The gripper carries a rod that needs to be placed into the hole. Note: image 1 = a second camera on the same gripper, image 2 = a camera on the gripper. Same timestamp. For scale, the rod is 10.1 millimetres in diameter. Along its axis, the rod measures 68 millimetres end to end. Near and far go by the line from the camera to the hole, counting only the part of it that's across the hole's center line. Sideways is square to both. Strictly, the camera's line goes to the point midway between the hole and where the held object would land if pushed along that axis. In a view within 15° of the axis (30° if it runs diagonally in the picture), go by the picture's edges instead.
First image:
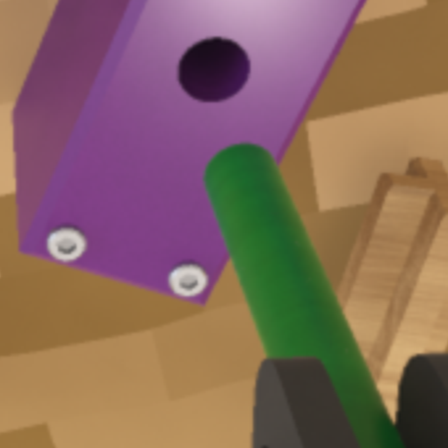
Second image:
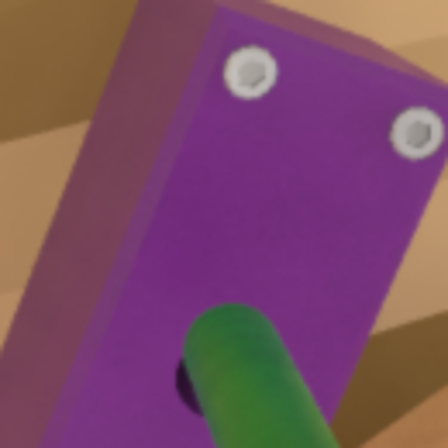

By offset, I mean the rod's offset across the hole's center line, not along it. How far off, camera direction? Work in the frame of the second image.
8.0 mm too close to the camera.

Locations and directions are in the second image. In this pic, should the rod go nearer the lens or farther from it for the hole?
Farther

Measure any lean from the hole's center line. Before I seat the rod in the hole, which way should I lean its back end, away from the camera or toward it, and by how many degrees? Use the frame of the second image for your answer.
Away from the camera, by 1.7 degrees.

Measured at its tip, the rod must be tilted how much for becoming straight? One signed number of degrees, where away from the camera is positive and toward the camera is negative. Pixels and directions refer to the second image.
-1.7°

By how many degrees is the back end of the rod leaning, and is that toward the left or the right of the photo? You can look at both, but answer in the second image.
2.7°, toward the left.

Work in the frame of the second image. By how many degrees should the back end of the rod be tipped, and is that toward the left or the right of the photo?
2.7°, toward the right.

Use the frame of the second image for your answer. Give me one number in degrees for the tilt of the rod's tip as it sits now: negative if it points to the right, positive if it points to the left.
-2.7°
